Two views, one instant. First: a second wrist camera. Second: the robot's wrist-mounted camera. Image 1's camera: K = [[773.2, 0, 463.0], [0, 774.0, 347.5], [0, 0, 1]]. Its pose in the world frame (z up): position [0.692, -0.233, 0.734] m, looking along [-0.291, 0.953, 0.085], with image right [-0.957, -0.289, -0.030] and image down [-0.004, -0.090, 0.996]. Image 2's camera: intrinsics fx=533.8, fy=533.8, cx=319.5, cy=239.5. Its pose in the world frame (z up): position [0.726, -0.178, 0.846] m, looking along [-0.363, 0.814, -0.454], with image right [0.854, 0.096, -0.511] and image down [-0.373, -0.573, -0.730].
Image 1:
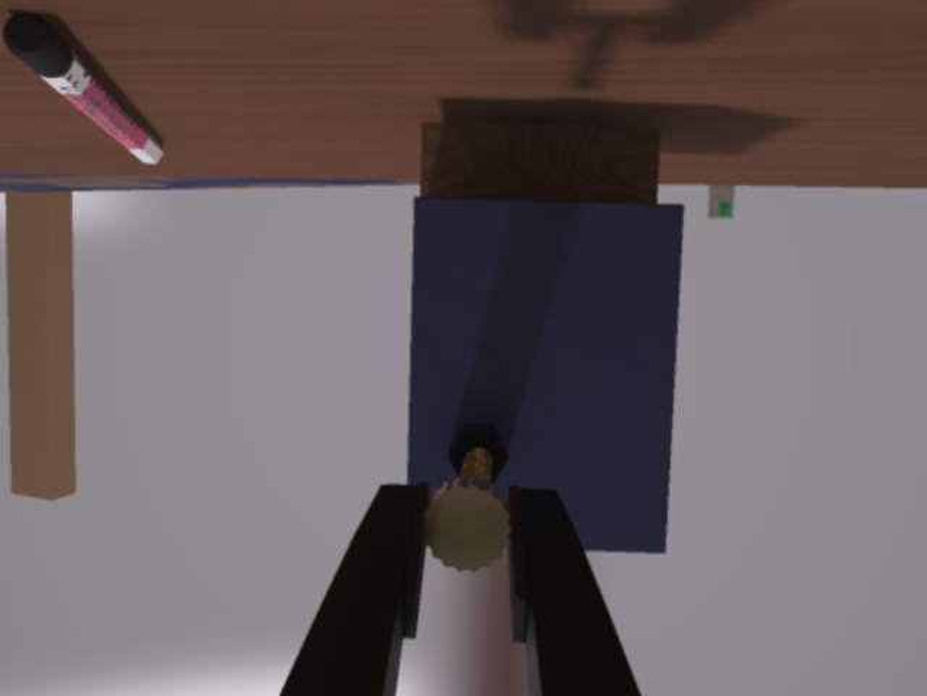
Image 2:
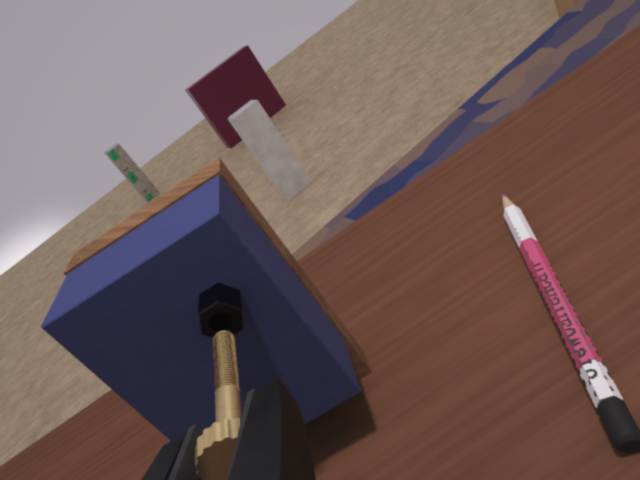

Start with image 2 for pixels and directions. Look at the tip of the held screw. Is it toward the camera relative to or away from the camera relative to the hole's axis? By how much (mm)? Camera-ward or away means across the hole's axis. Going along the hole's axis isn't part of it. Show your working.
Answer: Image 2: tip at [224, 339], hole at [221, 322]
Image 1: tip at [478, 460], hole at [478, 458]
Let g be the gap along the axis, d the offset away from image 2's camera, and s the offset to the right in image 2
s ≈ 0.8 mm
In image 2 it looks 4.6 mm out along the axis: 0.56 g + 0.83 d = 4.6
In image 1 it looks 0.4 mm out along the axis: 0.22 g - 0.77 d - 0.6 s = 0.4
Solving: g = 7.0 mm, d = 0.8 mm
=> Away, 0.8 mm

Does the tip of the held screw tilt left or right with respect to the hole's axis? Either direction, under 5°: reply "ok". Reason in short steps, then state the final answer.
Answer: Tip at [224, 339]
30 mm back along its center line: [228, 414]
If it were straight, that would be at [225, 418]
The difference has a component of 3.6 px right
At about 4.52 px/mm, that's 3.6 / 4.52 = 0.8 mm
Its back end leans asin(0.8 / 30) = 2° that way, so its tip points left
=> ok

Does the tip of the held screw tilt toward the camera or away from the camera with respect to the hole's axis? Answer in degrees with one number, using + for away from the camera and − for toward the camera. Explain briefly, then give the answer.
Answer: Tip at [224, 339]
30 mm back along its center line: [228, 414]
If it were straight, that would be at [225, 418]
The difference has a component of 4.1 px toward the camera
At about 3.38 px/mm, that's 4.1 / 3.38 = 1.2 mm
Its back end leans asin(1.2 / 30) = 2° that way, so its tip points away from the camera
=> 2
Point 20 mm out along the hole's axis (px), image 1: [478, 481]
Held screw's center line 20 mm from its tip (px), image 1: [474, 486]
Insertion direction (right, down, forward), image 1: [0.02, -0.08, 1.00]
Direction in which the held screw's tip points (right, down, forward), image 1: [0.06, -0.10, 0.99]
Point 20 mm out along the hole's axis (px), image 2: [221, 367]
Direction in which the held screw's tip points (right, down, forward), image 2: [-0.20, -0.40, 0.90]
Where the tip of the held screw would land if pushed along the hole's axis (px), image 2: [223, 324]
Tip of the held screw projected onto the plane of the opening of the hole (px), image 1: [478, 453]
